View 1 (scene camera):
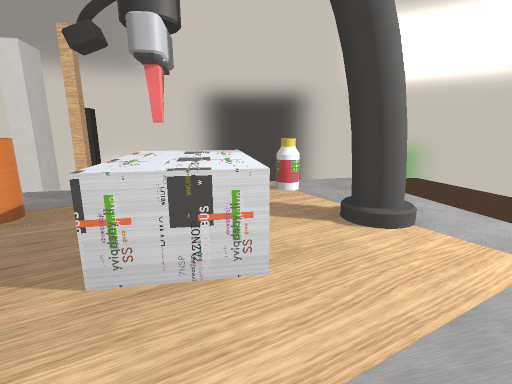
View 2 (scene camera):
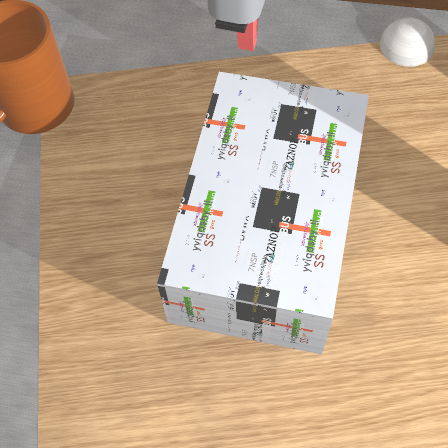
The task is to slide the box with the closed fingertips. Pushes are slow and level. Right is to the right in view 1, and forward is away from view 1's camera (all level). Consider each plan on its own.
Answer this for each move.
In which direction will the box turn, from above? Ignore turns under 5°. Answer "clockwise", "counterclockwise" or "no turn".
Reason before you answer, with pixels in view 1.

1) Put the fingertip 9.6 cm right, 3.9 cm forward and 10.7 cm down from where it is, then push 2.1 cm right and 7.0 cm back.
Center of mass: (187, 196)
Path: (233, 193) to (245, 204)
Looking along the push, its line passes 7.5 cm left of the center of mass.
Pushing on the left turns it clockwise.
Answer: clockwise

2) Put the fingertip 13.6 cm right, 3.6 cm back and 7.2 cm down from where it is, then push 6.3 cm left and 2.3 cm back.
Center of mass: (187, 196)
Path: (259, 179) to (207, 182)
Looking along the push, its line passes 3.0 cm right of the center of mass.
Pushing on the right turns it counterclockwise.
Answer: counterclockwise

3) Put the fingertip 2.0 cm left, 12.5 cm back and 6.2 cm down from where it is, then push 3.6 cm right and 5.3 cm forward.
Center of mass: (187, 196)
Path: (99, 184) to (155, 175)
Looking along the push, its line passes 4.9 cm left of the center of mass.
Pushing on the left turns it clockwise.
Answer: clockwise

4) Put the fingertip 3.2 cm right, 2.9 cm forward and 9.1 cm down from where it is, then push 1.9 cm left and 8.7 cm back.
Center of mass: (187, 196)
Path: (190, 184) to (158, 197)
Looking along the push, its line passes 5.2 cm right of the center of mass.
Pushing on the right turns it counterclockwise.
Answer: counterclockwise
